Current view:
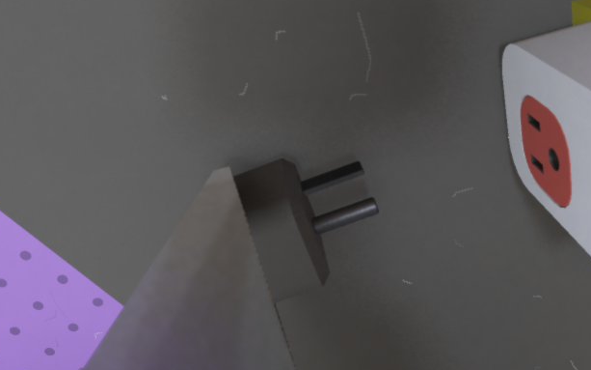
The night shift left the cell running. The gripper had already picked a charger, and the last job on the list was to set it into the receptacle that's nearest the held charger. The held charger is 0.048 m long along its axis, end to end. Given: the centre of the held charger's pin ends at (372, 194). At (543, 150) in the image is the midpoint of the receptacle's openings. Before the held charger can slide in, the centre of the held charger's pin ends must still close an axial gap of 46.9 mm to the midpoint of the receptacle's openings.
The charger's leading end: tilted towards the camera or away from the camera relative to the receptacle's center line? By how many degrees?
towards, 3°

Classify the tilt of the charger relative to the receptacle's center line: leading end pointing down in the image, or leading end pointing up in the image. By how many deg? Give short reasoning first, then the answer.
Leading end at (372, 194)
30 mm back along its center line: (269, 231)
If it were straight, that would be at (266, 223)
The difference has a component of 8.5 px down in the image
At about 3.63 px/mm, that's 8.5 / 3.63 = 2.3 mm
Its back end leans asin(2.3 / 30) = 4° that way, so its leading end points up in the image
So: up, 4°

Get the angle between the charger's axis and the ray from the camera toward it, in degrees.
88°

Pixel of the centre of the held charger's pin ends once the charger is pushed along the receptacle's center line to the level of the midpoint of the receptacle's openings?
(545, 147)
